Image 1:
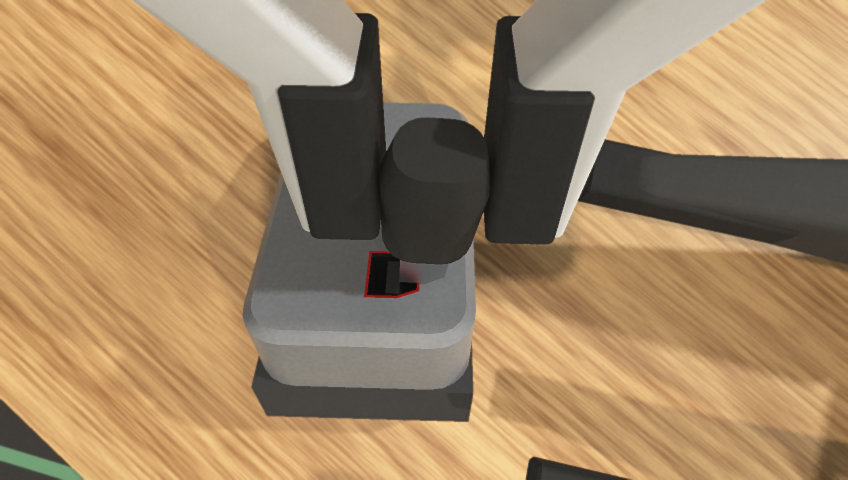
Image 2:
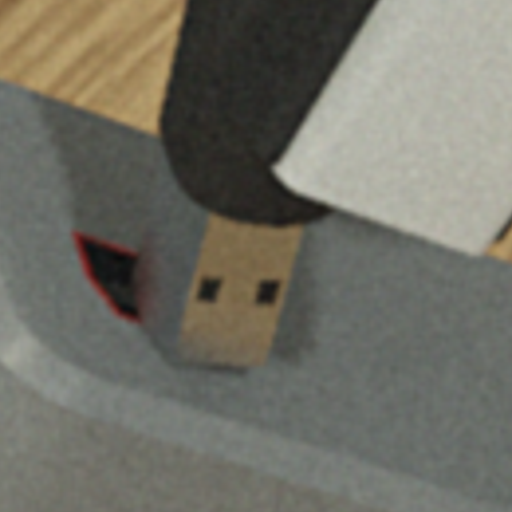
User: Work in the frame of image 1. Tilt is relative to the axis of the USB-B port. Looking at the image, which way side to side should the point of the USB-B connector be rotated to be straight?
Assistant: Right
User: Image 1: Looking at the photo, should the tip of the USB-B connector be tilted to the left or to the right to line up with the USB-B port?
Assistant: To the right.
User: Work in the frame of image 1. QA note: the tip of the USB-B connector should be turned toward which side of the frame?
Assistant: Right
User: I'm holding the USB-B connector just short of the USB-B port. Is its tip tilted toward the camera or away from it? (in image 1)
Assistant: Away from the camera.
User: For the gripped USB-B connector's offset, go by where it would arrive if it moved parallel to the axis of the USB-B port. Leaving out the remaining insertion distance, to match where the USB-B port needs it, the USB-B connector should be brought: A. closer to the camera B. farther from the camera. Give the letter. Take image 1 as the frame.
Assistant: A
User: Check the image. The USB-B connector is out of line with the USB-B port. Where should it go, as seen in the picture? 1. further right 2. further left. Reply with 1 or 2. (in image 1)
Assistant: 2
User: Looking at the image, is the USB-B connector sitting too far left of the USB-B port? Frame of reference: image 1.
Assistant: No
